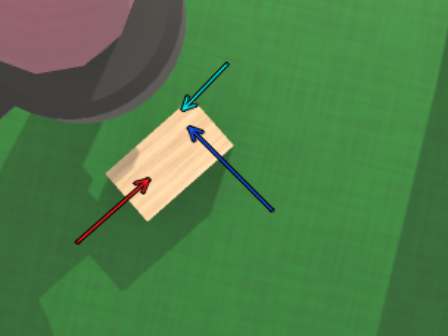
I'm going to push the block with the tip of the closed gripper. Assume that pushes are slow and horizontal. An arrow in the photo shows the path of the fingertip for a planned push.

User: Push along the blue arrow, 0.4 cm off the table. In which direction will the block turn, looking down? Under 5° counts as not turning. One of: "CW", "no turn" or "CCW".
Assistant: CCW
